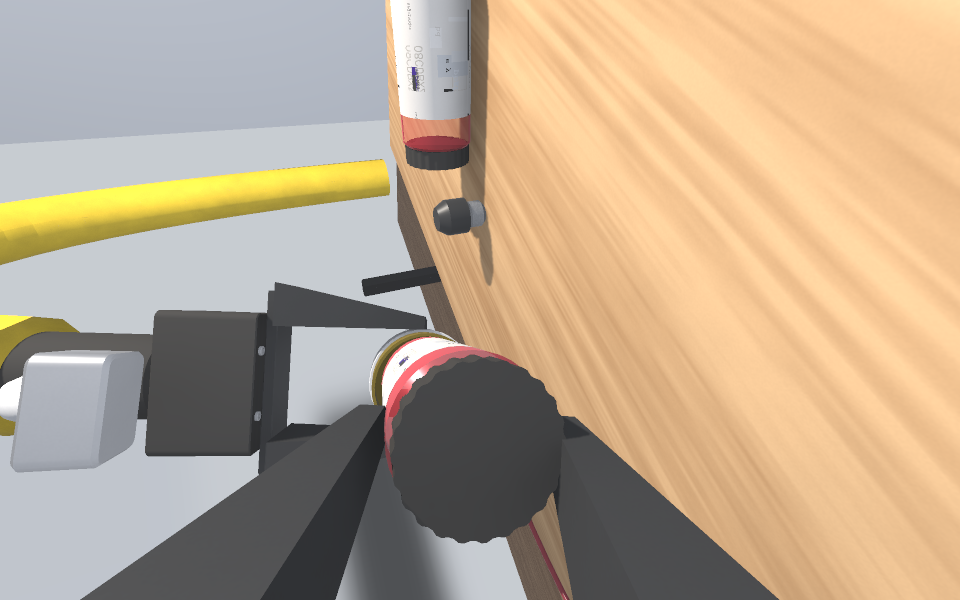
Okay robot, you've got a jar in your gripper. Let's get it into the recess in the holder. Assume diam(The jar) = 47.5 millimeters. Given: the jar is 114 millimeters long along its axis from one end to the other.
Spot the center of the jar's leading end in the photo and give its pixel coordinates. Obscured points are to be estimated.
(428,382)

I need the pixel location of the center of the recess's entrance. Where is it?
(426,386)

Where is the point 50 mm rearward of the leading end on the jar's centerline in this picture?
(443,400)

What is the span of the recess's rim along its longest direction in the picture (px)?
103 px

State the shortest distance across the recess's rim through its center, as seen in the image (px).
97 px

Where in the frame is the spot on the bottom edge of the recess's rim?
(426,436)

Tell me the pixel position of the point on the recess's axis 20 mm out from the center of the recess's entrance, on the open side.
(431,393)

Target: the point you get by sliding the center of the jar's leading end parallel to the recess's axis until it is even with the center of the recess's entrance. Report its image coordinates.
(426,379)

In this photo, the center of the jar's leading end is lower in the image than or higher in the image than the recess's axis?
higher

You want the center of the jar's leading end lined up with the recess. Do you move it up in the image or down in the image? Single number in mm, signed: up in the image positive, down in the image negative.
-3.7

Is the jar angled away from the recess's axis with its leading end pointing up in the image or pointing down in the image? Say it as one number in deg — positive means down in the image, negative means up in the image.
1.0
